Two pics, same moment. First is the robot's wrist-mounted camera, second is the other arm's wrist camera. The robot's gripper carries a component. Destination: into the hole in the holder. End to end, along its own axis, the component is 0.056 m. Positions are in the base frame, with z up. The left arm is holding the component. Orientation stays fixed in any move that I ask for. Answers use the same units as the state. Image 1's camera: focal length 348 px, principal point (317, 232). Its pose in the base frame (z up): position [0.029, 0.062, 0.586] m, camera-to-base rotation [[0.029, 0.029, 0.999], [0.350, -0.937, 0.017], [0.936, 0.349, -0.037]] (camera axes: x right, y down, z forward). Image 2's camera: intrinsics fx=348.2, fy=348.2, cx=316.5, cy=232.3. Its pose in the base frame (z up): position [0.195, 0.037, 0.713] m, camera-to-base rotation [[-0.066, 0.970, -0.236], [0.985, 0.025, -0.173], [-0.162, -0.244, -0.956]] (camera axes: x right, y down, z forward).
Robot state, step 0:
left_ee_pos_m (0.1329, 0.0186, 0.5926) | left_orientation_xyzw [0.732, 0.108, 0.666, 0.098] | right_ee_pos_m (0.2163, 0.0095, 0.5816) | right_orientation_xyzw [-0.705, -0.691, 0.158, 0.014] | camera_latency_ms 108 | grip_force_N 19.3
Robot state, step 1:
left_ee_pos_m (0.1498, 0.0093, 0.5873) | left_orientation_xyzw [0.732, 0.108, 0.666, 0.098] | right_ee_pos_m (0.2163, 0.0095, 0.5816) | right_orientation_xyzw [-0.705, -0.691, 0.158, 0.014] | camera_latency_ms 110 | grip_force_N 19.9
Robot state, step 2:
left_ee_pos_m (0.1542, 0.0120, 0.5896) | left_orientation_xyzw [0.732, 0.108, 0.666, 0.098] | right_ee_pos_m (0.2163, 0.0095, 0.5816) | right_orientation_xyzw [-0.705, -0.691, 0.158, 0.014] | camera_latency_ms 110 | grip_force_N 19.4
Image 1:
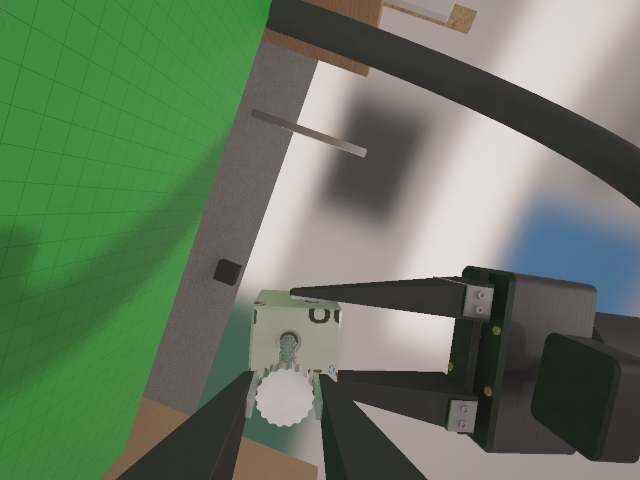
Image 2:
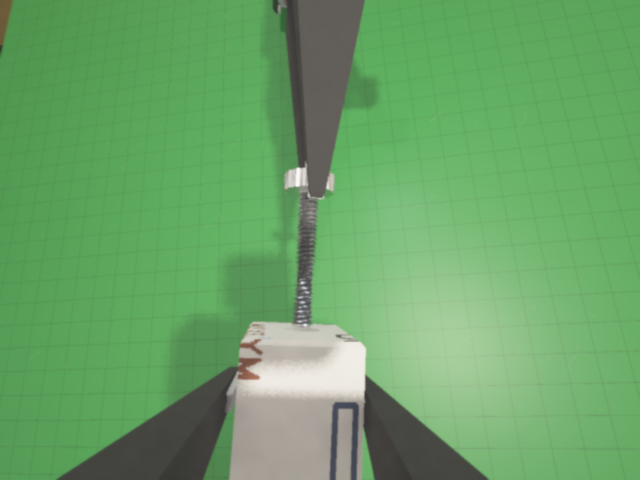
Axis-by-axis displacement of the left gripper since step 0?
(0.0213, -0.0066, -0.0030)
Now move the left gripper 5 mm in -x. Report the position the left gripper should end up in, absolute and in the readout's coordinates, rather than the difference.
(0.1492, 0.0120, 0.5896)
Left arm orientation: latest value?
[0.732, 0.108, 0.666, 0.098]
